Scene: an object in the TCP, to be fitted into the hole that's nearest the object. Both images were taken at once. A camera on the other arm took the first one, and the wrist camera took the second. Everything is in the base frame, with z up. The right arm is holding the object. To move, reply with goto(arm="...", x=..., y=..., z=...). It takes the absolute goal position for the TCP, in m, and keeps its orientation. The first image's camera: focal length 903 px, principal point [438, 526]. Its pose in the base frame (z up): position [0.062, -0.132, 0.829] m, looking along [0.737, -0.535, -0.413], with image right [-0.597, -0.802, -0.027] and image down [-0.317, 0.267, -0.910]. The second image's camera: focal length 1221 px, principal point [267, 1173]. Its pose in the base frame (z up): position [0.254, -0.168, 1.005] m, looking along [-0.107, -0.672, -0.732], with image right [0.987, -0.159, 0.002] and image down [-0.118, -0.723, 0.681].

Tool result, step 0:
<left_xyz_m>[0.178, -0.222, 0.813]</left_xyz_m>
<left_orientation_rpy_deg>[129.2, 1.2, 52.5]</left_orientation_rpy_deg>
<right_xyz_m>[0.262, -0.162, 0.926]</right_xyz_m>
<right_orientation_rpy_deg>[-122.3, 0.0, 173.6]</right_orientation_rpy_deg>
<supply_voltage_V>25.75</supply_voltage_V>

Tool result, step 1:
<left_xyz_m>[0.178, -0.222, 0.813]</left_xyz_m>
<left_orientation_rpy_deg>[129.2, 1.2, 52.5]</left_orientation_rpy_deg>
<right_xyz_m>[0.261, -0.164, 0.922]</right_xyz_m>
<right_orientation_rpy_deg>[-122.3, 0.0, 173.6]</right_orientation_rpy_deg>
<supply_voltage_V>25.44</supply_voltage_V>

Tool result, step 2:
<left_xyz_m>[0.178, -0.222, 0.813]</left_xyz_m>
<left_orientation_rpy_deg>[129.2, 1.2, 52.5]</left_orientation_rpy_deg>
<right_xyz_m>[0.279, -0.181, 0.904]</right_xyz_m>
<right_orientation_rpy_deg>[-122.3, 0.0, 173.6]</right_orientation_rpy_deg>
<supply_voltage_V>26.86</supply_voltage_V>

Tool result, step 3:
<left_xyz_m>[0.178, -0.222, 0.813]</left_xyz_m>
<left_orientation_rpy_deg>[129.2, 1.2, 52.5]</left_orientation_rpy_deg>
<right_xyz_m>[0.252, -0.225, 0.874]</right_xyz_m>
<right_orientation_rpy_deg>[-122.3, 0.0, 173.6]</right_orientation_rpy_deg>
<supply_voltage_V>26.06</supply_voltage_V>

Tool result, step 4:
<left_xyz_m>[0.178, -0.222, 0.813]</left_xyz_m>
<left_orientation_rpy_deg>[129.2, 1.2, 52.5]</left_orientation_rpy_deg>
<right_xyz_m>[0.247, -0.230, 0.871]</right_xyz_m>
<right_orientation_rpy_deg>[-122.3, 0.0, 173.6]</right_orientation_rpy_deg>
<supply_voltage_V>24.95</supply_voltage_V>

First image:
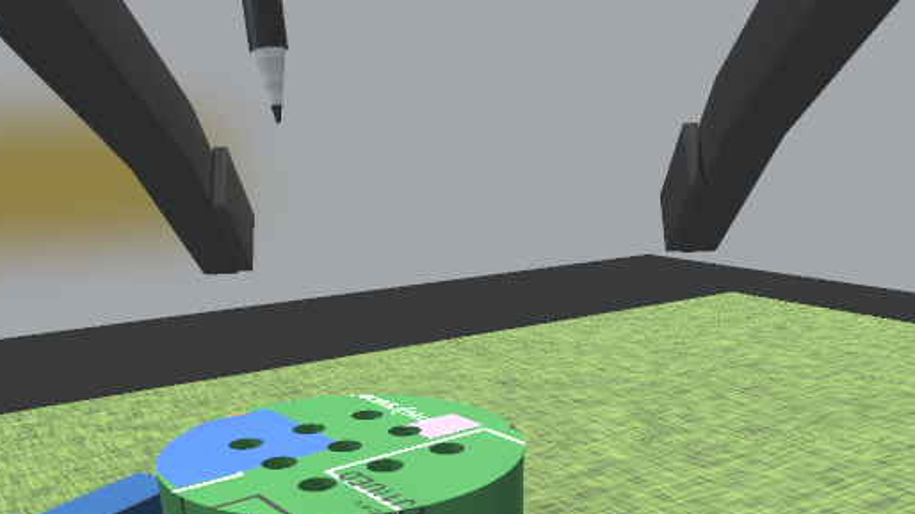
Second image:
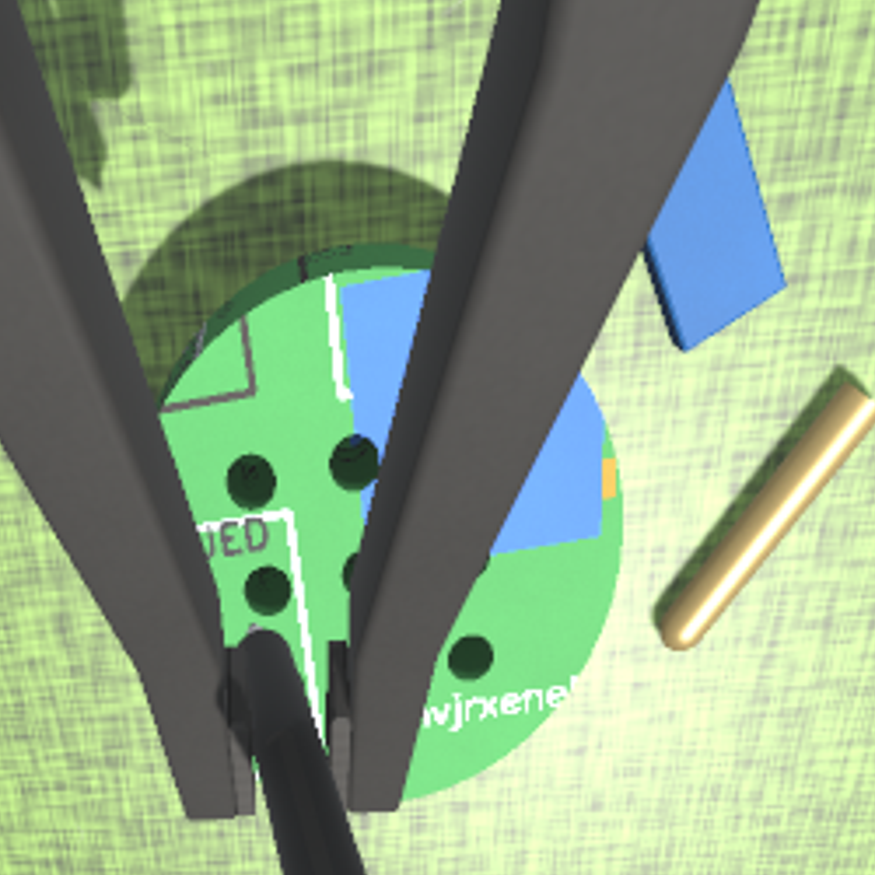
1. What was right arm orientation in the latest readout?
[-122.3, 0.0, 173.6]

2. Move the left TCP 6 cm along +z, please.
goto(arm="left", x=0.178, y=-0.222, z=0.873)

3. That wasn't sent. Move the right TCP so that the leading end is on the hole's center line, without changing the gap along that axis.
goto(arm="right", x=0.246, y=-0.231, z=0.871)
